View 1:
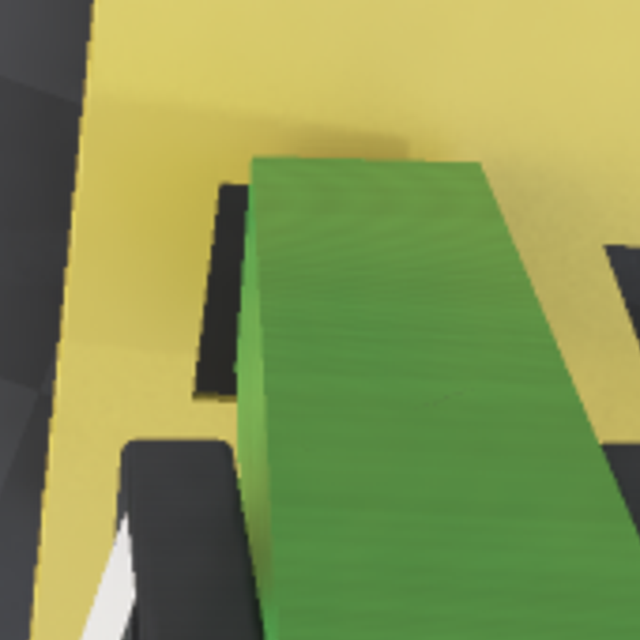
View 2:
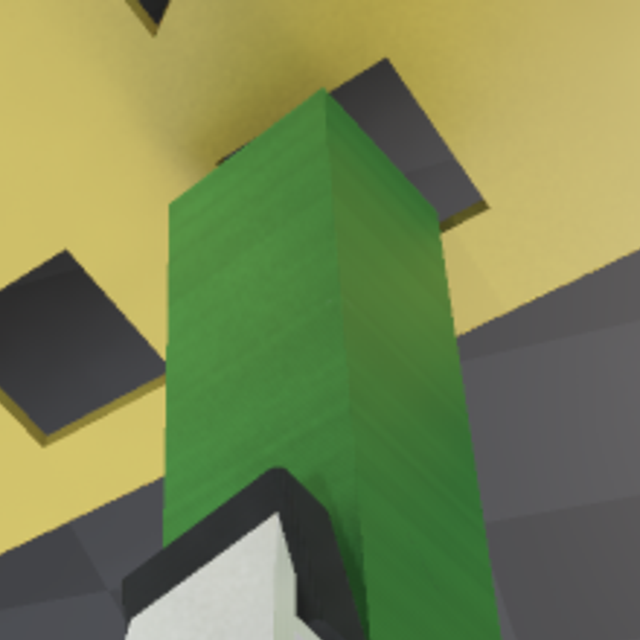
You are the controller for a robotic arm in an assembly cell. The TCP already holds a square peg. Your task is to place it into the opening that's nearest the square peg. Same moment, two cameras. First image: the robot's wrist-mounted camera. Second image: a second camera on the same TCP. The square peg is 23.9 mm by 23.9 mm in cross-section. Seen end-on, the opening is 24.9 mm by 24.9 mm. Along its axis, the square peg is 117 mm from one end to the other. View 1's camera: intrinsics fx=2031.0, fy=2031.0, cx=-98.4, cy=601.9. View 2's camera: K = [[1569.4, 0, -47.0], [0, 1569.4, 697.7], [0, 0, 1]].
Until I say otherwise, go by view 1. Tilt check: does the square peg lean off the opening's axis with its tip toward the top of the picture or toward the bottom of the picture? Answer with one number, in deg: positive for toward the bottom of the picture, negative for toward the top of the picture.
-4
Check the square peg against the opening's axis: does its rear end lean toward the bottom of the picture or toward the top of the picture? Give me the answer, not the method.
Down
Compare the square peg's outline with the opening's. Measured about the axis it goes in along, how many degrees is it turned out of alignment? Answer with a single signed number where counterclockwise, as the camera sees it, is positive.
+4 degrees
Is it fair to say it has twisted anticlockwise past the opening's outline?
Yes
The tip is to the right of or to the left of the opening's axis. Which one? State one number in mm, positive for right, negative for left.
3.1
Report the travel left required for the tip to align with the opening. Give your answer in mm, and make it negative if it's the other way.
3.1
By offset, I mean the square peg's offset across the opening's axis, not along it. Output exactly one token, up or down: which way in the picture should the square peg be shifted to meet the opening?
down
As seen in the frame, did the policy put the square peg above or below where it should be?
Above
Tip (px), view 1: [354, 267]
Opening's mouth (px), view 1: [316, 301]
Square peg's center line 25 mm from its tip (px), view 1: [369, 346]
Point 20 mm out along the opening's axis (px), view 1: [347, 351]
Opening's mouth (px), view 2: [351, 185]
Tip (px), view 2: [302, 207]
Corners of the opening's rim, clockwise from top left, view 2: [214, 162], [386, 56], [490, 208], [320, 297]
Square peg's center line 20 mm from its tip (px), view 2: [308, 308]
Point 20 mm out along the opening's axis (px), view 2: [339, 279]
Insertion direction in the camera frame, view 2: [0.22, -0.76, 0.60]
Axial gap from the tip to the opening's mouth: 4.1 mm
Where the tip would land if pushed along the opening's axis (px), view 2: [305, 189]
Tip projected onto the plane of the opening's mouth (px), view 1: [347, 258]
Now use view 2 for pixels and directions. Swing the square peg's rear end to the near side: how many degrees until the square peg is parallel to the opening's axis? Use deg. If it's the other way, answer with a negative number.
2
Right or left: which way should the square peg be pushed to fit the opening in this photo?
It should be pushed to the right.
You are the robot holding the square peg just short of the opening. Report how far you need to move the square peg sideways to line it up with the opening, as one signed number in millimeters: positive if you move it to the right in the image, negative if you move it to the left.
+5.7 mm
